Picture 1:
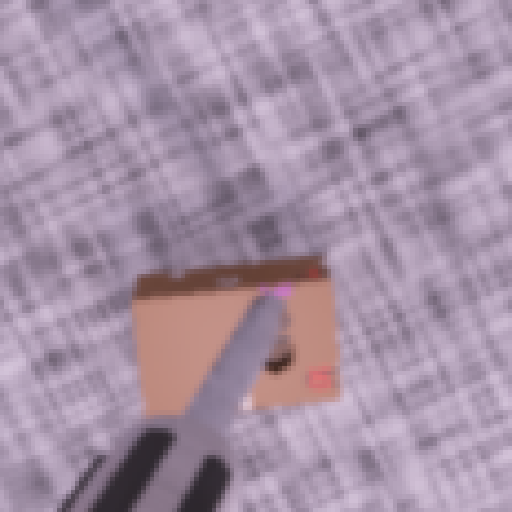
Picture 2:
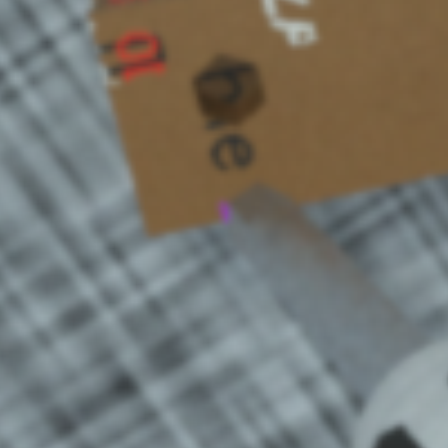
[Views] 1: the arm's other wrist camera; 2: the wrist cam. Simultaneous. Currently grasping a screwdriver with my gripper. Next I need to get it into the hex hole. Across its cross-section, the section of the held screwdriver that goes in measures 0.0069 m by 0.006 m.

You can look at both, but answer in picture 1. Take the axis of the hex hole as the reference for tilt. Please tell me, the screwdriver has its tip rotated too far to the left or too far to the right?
Too far to the right.
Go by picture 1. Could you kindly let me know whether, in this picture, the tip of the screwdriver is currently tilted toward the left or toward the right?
The tip is tilted toward the right.
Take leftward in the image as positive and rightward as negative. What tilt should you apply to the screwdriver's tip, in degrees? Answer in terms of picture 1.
11°
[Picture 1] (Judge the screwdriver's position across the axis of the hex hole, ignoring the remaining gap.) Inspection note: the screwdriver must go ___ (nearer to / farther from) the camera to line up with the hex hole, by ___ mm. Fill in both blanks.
Farther from, 10.5 mm
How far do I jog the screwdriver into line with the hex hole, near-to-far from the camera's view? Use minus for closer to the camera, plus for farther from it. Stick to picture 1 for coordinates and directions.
+10.5 mm
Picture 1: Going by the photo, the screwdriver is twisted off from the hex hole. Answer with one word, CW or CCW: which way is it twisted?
CW
